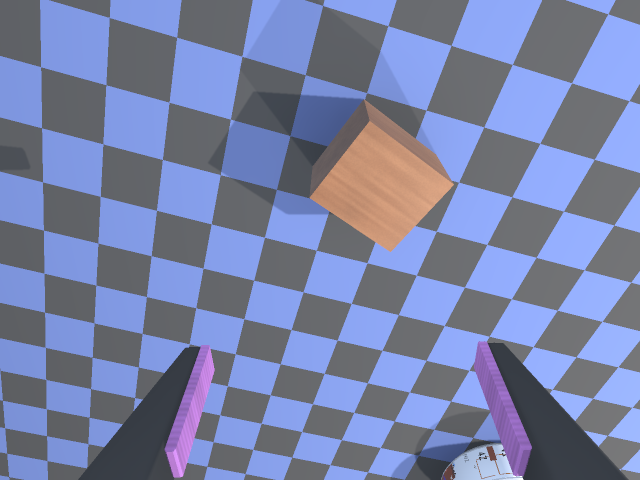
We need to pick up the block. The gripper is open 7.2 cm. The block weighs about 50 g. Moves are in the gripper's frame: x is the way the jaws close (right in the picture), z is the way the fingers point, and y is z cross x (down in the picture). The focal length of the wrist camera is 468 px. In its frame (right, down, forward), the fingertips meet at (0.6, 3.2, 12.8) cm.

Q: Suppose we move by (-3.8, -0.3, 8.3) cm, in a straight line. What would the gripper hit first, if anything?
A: Nothing
